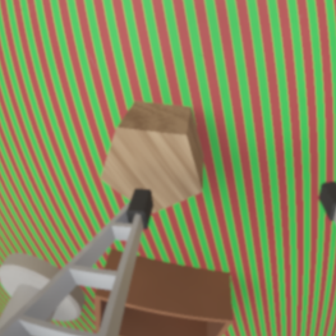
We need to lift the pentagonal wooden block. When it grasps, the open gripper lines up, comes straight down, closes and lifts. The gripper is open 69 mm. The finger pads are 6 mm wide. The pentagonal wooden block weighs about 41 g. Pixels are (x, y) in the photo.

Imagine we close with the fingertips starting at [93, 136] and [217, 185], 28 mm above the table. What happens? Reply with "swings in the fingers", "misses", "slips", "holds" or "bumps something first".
holds
